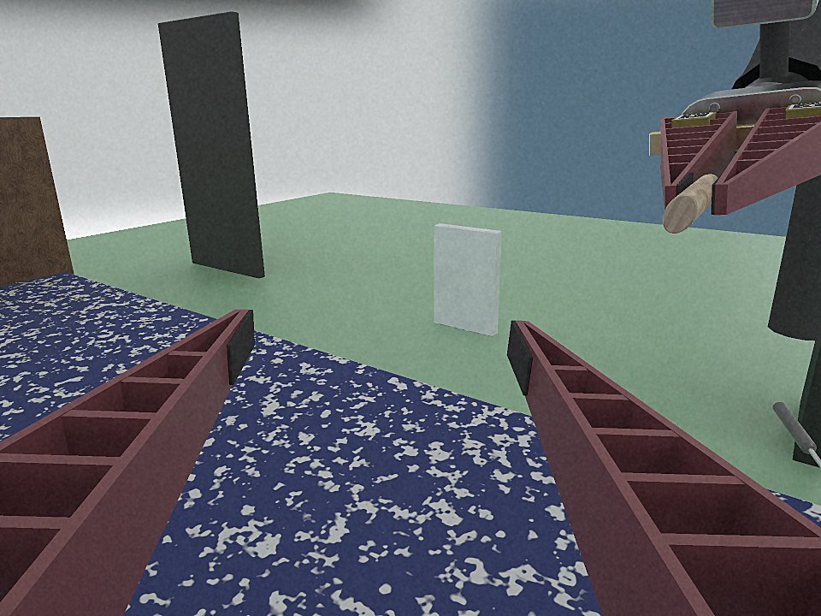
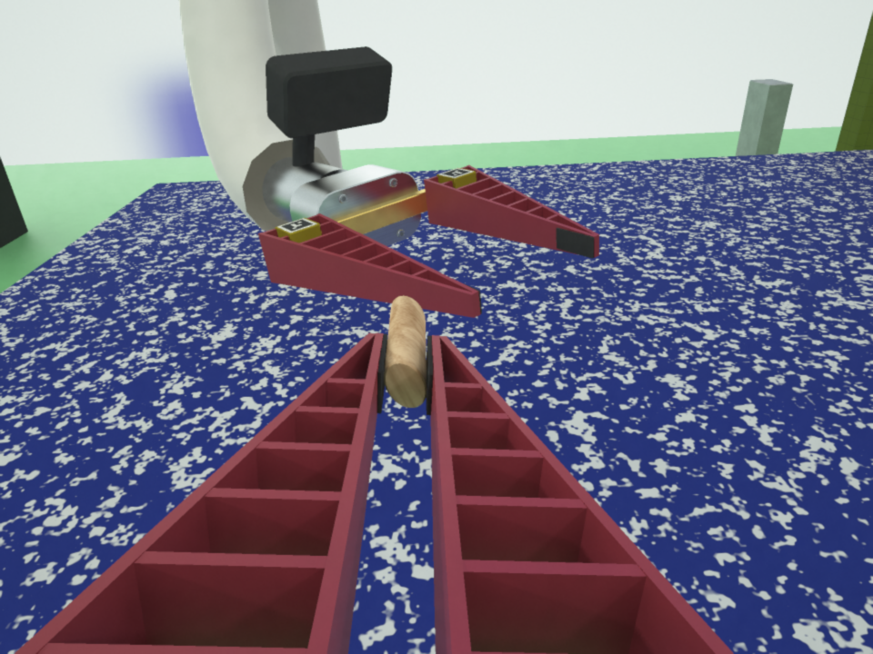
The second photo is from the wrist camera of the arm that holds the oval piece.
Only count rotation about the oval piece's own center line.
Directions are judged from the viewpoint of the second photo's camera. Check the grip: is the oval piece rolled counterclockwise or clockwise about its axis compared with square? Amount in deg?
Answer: counterclockwise, 27 degrees

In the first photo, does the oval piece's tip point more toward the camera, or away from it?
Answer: toward
